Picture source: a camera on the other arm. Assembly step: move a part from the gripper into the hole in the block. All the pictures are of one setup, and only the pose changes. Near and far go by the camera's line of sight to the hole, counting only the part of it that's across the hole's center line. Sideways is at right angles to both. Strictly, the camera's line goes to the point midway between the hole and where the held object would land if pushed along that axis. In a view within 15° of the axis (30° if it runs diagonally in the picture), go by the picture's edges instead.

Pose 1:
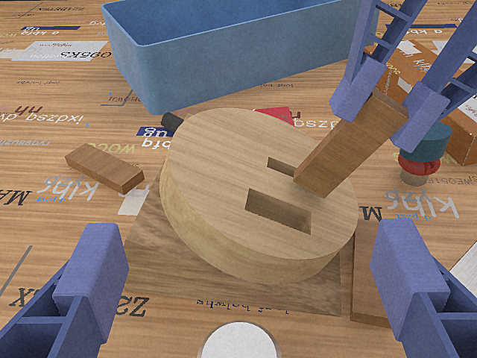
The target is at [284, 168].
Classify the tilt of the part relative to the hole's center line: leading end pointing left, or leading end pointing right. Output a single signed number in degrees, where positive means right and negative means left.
-8
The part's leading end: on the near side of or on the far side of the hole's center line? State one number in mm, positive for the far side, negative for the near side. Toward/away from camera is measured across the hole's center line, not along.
-5.8
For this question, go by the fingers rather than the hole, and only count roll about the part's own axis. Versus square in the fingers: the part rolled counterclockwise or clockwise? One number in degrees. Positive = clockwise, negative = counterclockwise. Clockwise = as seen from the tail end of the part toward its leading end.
0
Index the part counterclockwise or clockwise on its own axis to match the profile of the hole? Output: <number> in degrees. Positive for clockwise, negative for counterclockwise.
-3
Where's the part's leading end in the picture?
[309, 184]

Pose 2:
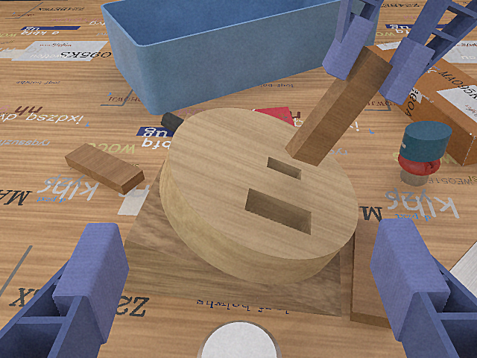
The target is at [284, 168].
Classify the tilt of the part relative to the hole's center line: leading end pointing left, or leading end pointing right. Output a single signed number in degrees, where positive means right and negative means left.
-5
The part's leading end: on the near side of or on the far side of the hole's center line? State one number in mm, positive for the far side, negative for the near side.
-2.6
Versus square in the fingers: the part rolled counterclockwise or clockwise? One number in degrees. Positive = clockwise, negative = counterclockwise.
-31
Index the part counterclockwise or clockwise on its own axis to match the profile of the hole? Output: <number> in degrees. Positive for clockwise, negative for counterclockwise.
30
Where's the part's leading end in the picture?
[300, 157]
